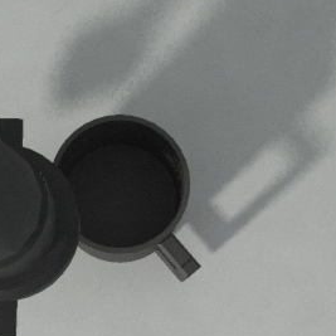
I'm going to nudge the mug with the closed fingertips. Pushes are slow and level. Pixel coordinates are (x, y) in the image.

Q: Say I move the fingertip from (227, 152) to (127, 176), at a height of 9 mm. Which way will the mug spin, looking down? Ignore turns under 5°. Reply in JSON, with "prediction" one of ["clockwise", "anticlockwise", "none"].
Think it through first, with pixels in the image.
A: In the image, it goes mostly left.
The center of mass is at (125, 201).
The push's line passes above the center of mass.
Pushing left, above the center of mass, turns it counterclockwise.
Answer: {"prediction": "anticlockwise"}
